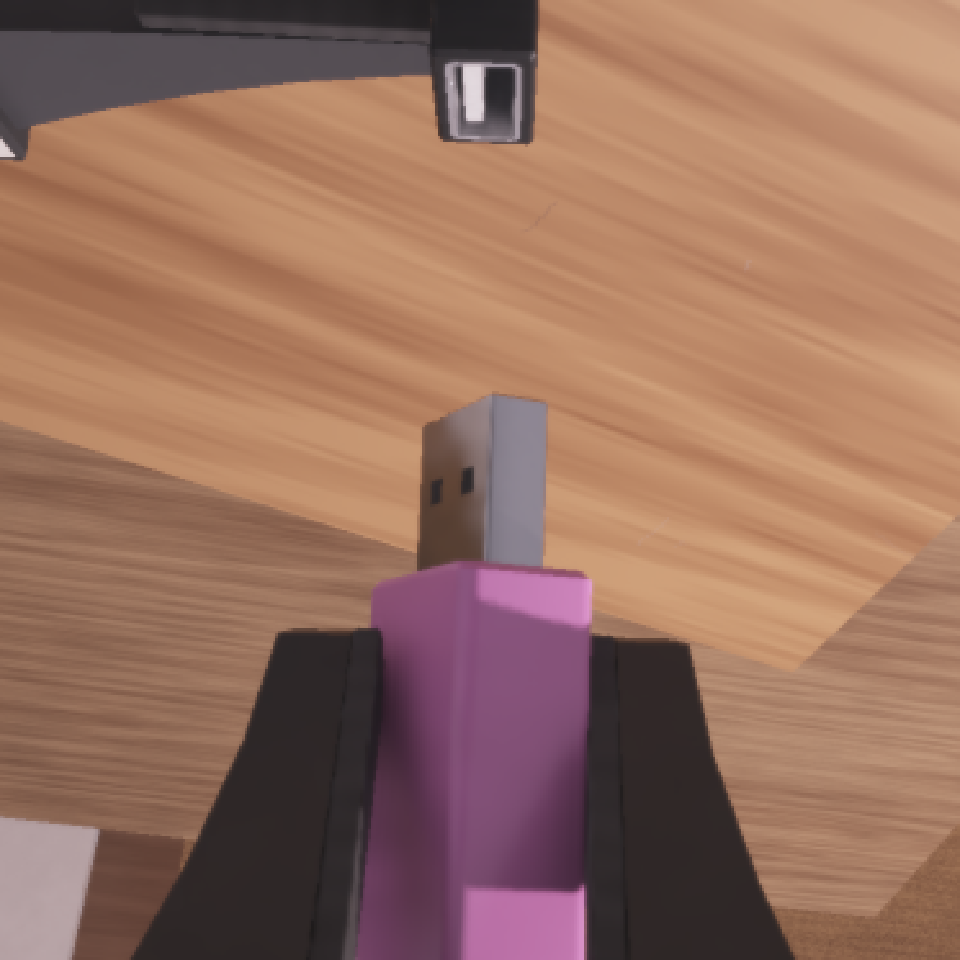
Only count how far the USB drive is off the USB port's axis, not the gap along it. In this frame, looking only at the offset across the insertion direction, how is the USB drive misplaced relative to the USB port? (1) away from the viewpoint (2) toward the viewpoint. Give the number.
2
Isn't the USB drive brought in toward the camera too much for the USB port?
Yes
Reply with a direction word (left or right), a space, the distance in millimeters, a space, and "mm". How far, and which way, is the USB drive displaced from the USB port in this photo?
right 1 mm
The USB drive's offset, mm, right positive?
1 mm
